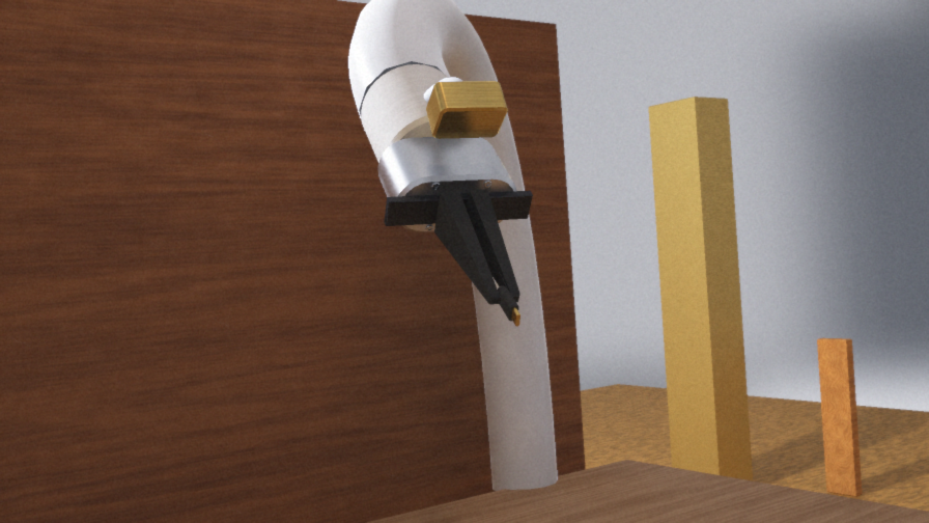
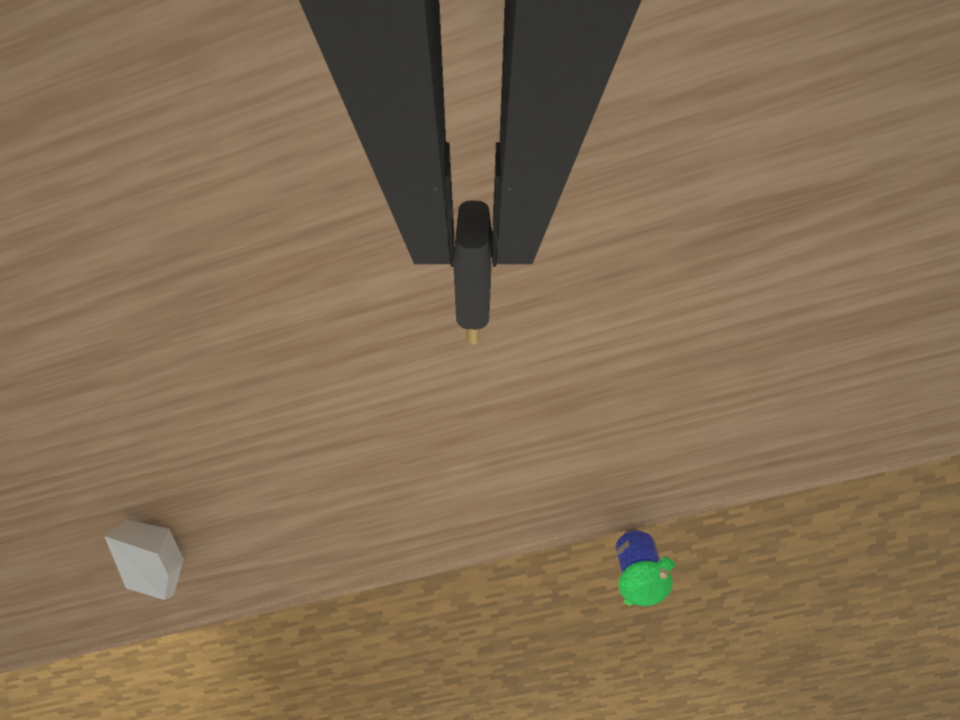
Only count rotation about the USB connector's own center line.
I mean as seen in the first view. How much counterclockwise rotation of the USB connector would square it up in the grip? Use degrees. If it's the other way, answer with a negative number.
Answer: -3
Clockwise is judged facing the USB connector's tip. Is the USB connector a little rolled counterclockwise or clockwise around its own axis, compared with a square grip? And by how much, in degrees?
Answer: counterclockwise, 3°
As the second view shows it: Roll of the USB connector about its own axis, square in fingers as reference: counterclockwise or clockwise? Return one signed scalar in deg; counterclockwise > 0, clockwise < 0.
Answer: -3
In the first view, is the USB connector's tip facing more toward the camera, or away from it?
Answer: toward
